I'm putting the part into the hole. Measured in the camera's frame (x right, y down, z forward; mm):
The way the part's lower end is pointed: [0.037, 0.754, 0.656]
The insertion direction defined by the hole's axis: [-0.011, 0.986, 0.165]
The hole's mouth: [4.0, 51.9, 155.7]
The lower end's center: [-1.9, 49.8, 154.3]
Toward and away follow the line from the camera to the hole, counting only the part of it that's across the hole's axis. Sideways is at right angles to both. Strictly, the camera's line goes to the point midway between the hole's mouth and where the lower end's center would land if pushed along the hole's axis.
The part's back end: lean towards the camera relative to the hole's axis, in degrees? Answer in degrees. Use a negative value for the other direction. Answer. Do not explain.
32
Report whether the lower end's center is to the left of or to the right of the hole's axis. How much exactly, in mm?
Left, 5.9 mm
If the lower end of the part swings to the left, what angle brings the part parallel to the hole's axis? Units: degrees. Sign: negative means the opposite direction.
2
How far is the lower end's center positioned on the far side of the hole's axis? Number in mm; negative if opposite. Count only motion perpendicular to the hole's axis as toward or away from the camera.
-1.1
